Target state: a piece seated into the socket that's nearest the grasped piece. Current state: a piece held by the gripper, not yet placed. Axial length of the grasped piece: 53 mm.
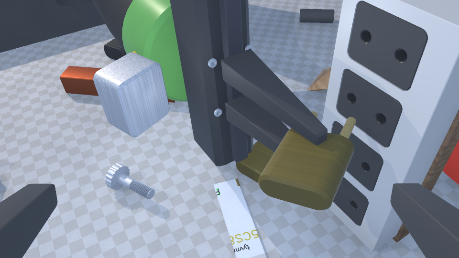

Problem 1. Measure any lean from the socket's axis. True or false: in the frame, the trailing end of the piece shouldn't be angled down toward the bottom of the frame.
True
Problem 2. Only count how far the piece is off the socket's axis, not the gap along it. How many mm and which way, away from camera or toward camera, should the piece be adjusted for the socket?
6.3 mm toward the camera.
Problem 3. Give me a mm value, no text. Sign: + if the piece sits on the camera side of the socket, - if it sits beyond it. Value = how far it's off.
-6.3
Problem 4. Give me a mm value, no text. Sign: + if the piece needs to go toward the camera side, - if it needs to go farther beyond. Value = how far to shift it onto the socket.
6.3
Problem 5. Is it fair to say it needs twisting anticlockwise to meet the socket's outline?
No
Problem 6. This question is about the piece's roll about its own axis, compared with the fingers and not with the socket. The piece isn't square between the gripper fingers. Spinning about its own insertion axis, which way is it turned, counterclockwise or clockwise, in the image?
counterclockwise
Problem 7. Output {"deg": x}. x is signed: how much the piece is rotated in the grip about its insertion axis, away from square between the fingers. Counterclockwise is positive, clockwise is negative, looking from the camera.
{"deg": 8}
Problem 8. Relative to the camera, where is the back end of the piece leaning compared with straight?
Toward the camera
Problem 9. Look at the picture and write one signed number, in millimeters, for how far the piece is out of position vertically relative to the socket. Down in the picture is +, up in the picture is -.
-3.6 mm
